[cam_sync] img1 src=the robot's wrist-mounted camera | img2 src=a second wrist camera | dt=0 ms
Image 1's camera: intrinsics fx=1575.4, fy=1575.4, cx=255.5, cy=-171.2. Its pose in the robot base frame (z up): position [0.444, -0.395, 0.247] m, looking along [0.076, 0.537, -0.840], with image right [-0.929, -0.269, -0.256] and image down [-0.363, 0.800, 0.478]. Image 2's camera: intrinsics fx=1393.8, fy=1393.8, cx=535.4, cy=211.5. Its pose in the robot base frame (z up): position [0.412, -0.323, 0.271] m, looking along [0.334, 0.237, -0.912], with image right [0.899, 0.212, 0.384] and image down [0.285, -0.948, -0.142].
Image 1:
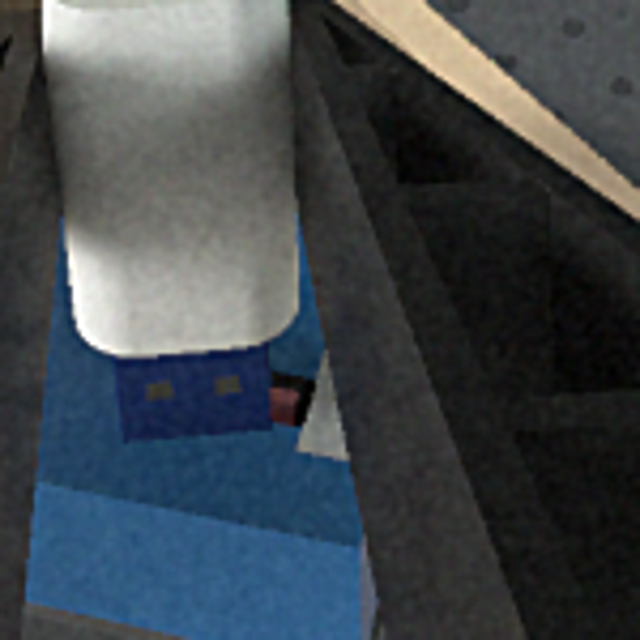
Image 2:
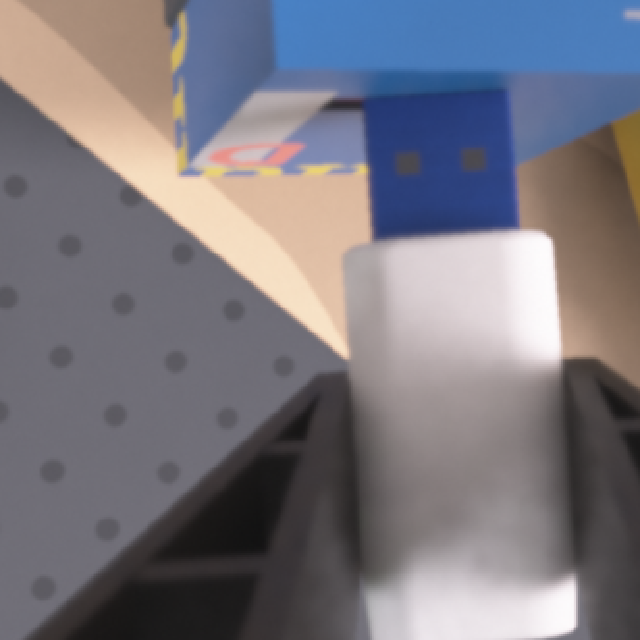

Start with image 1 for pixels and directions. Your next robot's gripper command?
Twist the gripped connector 19° clockwise, as seen from its rear end. Move the gripped connector 3 mm right and 2 mm away from the camera. Then slide it straight in.

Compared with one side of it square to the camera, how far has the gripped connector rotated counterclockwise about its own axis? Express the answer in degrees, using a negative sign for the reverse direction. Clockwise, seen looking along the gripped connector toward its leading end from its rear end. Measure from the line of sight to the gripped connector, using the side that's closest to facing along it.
-1
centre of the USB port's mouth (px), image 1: [236, 389]
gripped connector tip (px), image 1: [196, 415]
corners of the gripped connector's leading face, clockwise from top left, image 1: [121, 400], [267, 387], [272, 432], [121, 445]
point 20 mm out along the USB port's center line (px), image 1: [225, 204]
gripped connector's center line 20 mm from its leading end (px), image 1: [181, 228]
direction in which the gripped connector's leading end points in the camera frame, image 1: [0.03, 0.88, 0.48]
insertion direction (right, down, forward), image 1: [0.04, 0.87, 0.49]
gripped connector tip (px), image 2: [436, 98]
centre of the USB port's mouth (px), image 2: [395, 104]
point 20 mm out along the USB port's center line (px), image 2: [412, 341]
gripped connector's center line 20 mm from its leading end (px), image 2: [453, 339]
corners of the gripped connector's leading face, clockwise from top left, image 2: [361, 97], [509, 87], [507, 98], [365, 108]
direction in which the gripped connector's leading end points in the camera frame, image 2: [-0.08, -0.99, 0.12]
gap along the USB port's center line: 0 mm
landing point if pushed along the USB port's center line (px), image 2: [436, 95]
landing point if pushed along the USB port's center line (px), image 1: [196, 417]
